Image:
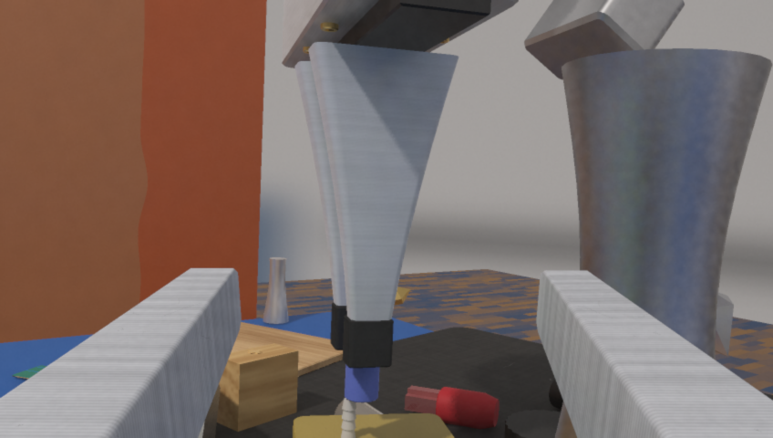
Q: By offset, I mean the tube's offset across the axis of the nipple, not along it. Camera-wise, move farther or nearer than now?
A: Farther
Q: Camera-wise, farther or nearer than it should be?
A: Nearer
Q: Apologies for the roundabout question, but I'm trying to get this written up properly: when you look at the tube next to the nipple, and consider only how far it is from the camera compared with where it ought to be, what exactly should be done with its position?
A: Move it farther from the camera
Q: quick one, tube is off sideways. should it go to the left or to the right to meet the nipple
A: to the left
